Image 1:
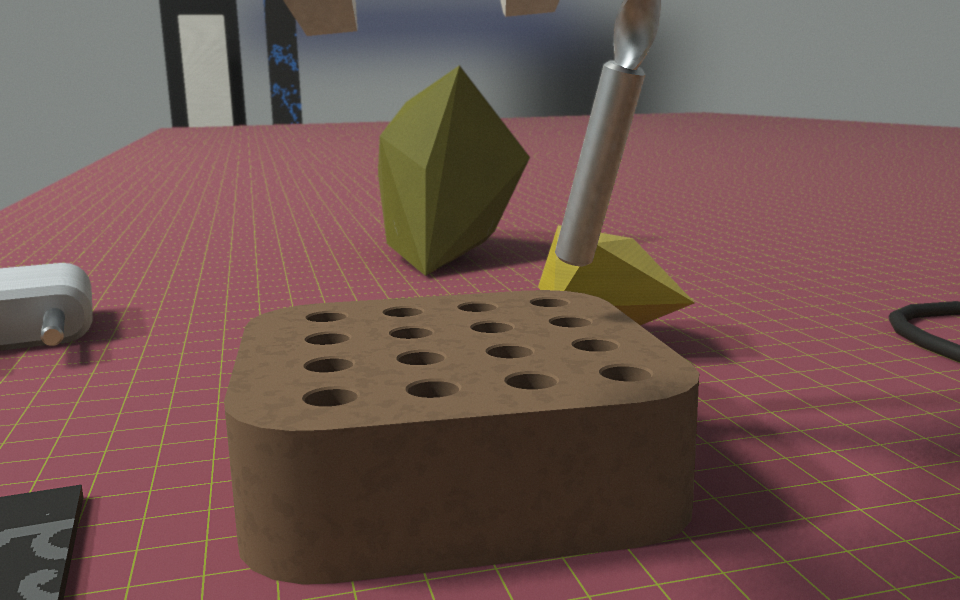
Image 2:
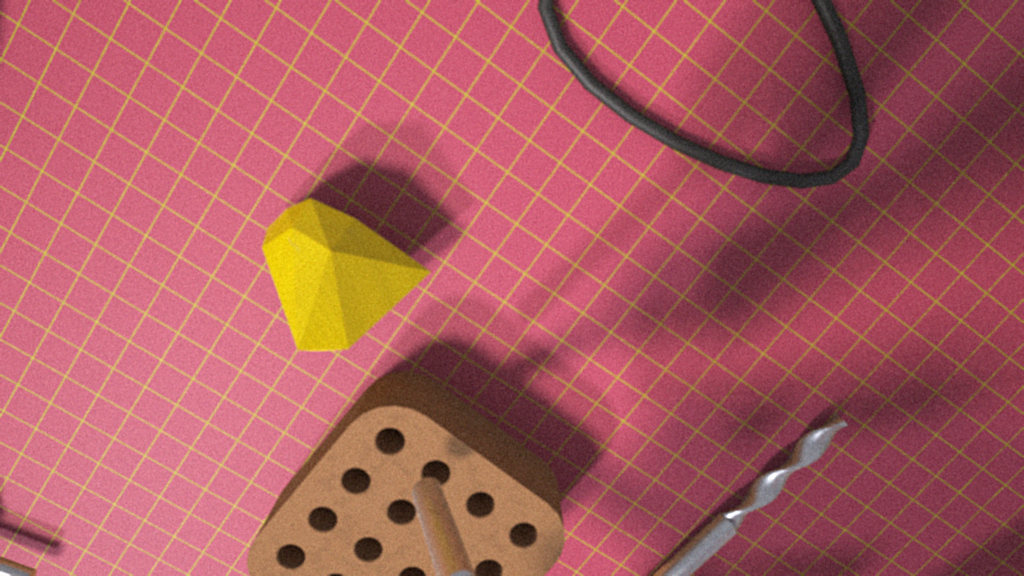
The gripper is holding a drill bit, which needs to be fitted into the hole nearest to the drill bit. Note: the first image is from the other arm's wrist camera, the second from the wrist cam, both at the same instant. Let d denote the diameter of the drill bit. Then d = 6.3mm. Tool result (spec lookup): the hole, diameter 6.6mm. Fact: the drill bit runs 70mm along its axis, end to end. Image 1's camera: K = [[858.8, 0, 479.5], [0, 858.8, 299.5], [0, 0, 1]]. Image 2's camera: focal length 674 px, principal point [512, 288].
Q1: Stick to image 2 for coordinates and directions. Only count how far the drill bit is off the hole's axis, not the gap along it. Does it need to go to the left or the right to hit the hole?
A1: right
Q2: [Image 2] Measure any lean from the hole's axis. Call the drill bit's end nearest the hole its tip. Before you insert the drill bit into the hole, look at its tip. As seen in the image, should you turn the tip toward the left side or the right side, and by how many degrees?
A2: The right side, 16 degrees
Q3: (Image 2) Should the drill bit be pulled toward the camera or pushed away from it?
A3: pushed
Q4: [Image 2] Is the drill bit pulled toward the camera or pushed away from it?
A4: pulled
